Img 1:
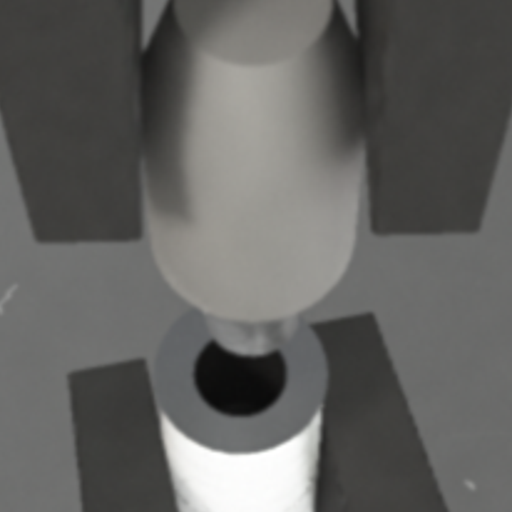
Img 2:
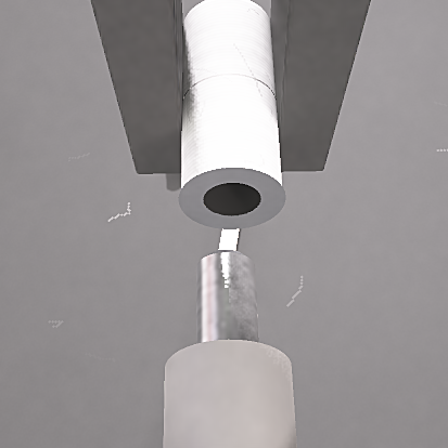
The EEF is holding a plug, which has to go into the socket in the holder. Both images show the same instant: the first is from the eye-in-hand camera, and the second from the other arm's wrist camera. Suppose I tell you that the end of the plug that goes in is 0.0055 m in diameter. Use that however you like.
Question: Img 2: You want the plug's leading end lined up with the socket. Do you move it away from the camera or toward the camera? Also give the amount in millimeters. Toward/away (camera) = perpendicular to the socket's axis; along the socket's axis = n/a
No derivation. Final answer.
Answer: 0 mm
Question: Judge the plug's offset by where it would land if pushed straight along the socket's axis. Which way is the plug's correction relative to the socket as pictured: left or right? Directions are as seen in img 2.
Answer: Right
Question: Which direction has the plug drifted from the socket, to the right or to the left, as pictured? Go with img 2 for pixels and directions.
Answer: It has drifted to the left.
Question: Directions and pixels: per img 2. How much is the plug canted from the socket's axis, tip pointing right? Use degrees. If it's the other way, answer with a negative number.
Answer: 0
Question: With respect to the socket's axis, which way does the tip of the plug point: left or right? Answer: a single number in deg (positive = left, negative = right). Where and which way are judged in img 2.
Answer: 0
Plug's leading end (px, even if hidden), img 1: [252, 317]
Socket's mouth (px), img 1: [240, 373]
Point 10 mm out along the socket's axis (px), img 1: [239, 300]
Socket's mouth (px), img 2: [232, 199]
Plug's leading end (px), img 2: [225, 260]
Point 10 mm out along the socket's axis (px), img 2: [234, 288]
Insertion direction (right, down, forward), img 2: [-0.01, -0.77, 0.64]
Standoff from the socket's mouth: 7 mm
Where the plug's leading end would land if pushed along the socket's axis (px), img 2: [224, 201]
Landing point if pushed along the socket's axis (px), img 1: [251, 366]
